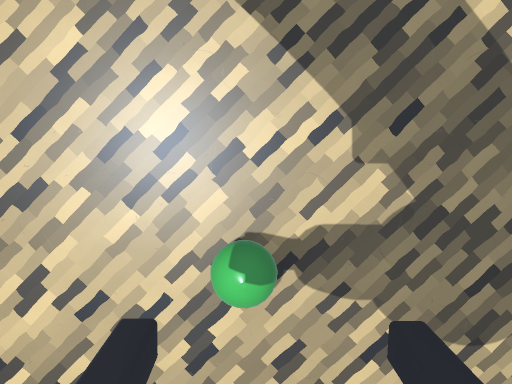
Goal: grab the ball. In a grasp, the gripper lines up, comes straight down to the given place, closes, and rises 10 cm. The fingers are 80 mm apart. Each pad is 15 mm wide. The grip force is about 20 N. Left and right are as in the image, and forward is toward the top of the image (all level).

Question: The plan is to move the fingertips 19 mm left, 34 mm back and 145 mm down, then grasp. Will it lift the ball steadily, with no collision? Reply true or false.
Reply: true

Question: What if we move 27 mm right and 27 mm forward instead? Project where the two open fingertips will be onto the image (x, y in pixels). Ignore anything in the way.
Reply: [235, 261] and [469, 264]

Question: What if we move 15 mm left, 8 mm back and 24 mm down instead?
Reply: [133, 329] and [330, 331]

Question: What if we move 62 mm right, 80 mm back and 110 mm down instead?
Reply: [297, 375] and [422, 376]

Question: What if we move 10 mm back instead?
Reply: [158, 365] and [386, 367]

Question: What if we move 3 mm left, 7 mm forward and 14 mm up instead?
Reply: [136, 340] and [393, 343]

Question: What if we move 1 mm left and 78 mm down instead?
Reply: [187, 269] and [337, 271]
